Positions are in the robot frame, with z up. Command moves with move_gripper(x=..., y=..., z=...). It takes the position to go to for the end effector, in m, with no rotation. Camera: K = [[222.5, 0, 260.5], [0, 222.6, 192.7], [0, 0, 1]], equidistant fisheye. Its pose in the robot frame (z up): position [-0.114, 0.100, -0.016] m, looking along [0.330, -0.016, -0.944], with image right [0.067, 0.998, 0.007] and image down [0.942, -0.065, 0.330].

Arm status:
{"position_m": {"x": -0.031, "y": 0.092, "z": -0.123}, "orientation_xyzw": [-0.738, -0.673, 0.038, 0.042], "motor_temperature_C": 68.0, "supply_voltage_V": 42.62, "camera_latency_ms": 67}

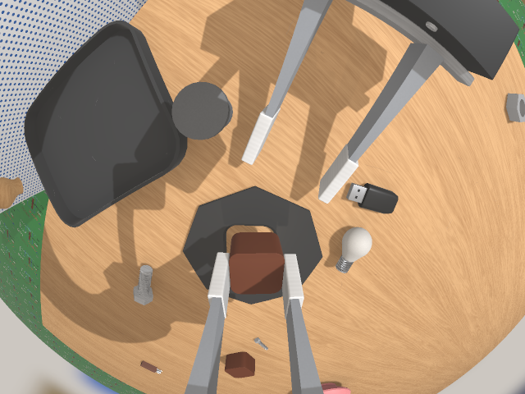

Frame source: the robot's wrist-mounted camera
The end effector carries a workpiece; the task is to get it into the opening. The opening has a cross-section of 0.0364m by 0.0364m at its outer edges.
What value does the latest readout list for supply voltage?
42.62 V

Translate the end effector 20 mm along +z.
move_gripper(x=-0.031, y=0.092, z=-0.103)

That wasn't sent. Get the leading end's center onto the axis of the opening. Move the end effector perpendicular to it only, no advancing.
move_gripper(x=-0.021, y=0.087, z=-0.123)
